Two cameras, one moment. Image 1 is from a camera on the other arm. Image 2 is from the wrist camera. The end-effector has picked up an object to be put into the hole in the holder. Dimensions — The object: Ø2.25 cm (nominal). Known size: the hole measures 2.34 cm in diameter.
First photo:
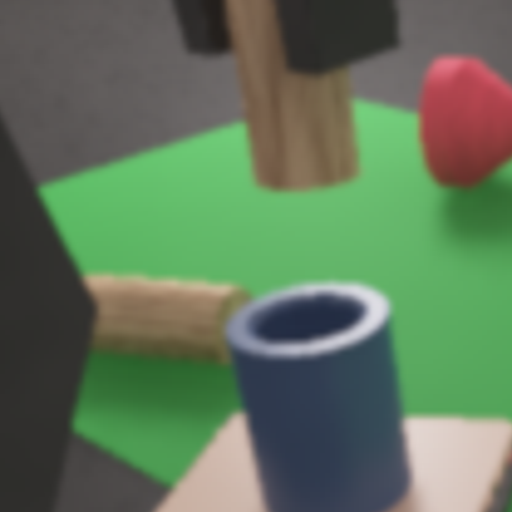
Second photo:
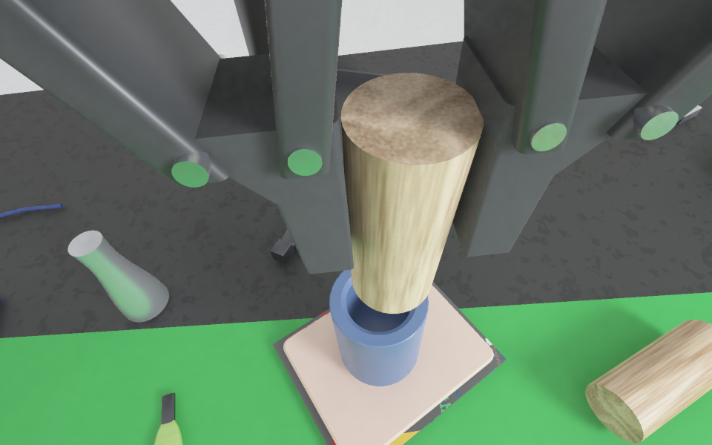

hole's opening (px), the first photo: (307, 317)
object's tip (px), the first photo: (307, 176)
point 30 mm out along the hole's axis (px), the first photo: (284, 187)
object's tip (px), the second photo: (391, 275)
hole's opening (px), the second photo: (378, 298)
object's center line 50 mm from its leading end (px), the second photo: (408, 139)
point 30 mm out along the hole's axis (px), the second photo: (378, 250)
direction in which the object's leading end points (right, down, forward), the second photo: [0.02, 0.58, 0.81]
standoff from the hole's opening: 29.1 mm
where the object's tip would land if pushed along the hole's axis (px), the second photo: (389, 319)
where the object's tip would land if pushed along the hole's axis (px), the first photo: (328, 300)
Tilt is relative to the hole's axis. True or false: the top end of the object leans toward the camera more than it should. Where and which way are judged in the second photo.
True
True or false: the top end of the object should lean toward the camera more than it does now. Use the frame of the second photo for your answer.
False
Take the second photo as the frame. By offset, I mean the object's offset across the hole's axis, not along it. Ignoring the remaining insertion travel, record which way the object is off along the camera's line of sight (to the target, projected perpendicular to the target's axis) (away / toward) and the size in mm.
Toward, 7.9 mm
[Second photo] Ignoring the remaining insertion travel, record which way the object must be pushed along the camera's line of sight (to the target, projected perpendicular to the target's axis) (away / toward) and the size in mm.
Away, 7.9 mm
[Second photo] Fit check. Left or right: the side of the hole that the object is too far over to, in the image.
Right
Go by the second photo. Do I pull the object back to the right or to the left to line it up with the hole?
left
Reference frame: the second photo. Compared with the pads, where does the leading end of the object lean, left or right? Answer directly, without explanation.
left
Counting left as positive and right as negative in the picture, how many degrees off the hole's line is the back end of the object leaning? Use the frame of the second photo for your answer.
-2°
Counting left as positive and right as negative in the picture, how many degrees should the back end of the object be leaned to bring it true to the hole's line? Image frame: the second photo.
2°
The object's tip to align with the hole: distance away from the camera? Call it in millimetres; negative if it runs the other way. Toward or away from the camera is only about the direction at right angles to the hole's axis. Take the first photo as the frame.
-7.2
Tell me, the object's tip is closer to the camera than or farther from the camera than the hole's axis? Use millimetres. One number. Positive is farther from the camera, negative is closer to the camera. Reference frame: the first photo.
7.2
